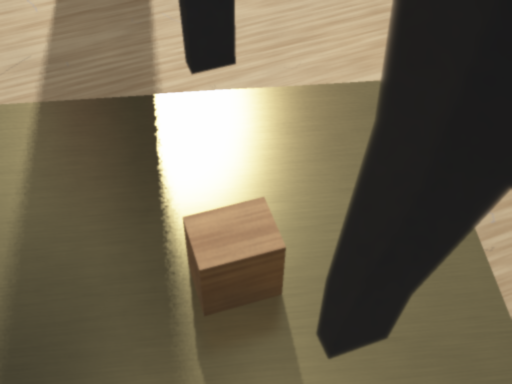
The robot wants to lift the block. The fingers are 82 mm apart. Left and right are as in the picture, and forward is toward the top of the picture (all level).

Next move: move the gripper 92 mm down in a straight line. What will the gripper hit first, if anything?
The block
